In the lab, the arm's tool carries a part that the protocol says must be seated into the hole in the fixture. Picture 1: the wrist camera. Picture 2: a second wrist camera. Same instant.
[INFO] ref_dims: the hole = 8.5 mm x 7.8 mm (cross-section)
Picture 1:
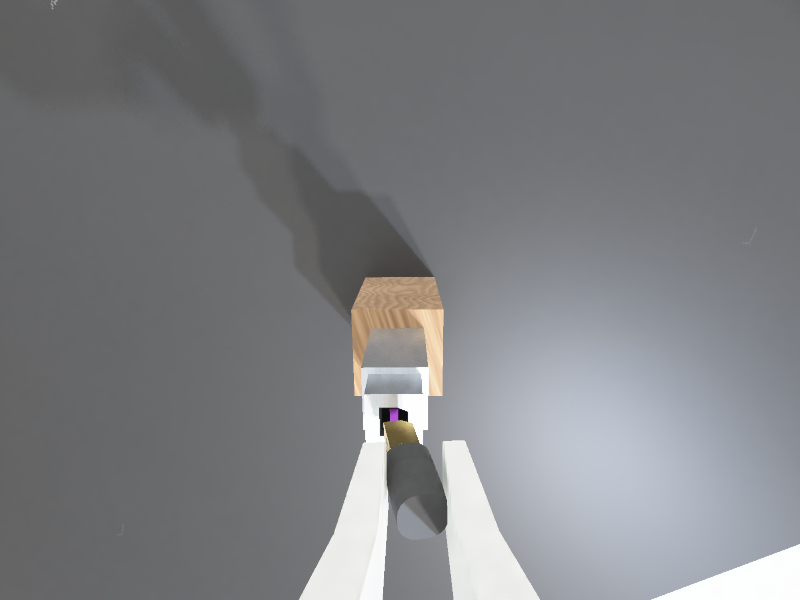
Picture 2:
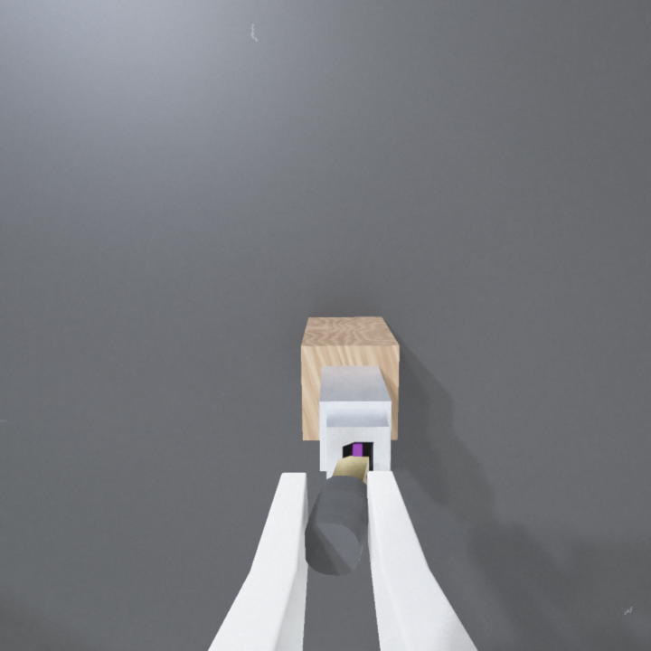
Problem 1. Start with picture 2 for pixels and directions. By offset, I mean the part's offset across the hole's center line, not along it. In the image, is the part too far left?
Yes

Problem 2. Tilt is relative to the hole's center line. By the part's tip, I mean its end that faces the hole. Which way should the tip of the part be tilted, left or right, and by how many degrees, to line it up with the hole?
Left, 10 degrees

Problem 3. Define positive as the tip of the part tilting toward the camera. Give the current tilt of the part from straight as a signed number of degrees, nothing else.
-2

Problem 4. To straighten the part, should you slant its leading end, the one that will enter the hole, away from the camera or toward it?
toward

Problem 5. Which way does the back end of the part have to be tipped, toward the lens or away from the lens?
Away from the lens
